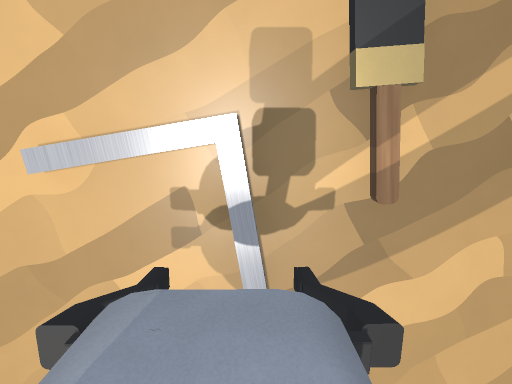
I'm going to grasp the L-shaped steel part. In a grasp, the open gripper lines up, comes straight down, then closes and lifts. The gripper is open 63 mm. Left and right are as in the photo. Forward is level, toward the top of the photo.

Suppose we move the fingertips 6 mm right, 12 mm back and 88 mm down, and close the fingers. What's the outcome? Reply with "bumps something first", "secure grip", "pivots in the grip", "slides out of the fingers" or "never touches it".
pivots in the grip

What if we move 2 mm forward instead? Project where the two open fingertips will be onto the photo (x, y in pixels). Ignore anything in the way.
(169, 273) and (293, 272)

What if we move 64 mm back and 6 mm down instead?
(179, 376) and (289, 375)

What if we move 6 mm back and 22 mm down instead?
(181, 268) and (288, 267)

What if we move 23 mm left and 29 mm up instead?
(92, 311) and (247, 310)
